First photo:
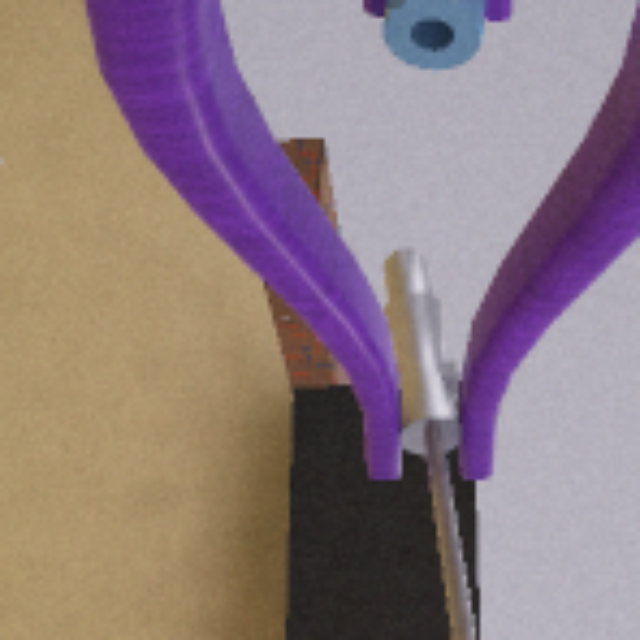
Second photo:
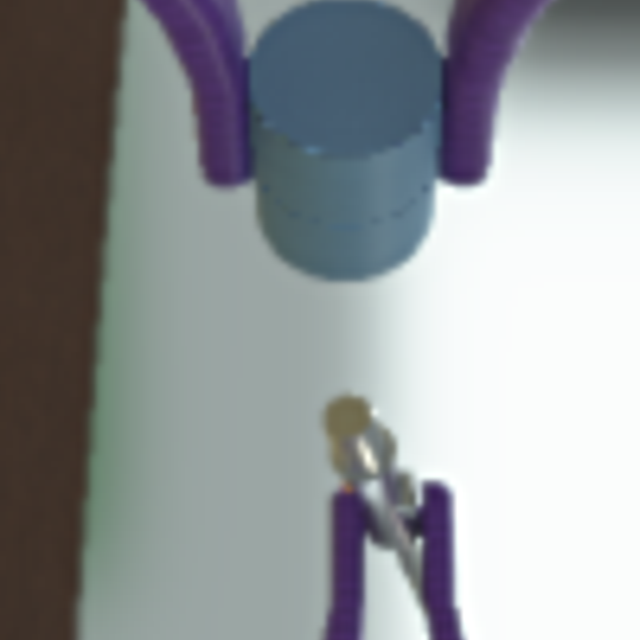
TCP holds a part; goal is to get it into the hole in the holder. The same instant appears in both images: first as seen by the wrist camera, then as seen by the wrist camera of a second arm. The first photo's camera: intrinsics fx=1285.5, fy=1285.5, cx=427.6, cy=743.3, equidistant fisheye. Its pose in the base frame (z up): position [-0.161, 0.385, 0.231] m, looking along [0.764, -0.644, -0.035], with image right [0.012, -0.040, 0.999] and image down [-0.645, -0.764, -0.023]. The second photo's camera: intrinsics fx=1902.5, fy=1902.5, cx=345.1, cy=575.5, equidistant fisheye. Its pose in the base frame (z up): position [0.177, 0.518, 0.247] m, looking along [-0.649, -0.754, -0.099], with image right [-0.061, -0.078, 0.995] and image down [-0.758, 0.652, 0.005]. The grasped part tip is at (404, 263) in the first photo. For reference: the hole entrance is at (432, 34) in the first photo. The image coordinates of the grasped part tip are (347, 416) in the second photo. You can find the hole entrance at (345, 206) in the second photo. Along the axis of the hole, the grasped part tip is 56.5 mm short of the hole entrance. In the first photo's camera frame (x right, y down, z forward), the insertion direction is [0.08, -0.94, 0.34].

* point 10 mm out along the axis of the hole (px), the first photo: (428, 68)
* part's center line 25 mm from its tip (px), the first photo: (424, 384)
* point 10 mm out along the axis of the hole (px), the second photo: (345, 254)
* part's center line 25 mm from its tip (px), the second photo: (383, 495)
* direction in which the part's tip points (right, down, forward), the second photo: [-0.21, -0.37, -0.91]
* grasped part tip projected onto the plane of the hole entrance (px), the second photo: (347, 189)
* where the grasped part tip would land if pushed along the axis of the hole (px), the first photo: (433, 43)
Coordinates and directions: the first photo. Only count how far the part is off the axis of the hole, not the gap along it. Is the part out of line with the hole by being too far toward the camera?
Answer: No
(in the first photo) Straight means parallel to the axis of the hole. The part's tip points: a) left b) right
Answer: a
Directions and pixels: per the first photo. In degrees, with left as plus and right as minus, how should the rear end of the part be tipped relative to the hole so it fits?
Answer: +12°
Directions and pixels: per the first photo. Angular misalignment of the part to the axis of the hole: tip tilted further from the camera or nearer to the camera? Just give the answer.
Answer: further
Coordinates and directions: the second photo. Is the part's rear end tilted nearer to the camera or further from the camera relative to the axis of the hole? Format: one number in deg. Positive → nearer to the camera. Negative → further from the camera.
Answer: 3
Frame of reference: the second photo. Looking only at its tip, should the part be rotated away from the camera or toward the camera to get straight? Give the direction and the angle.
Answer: Toward the camera, 3°
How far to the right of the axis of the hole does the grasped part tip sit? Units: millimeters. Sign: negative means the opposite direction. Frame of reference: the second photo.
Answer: 0
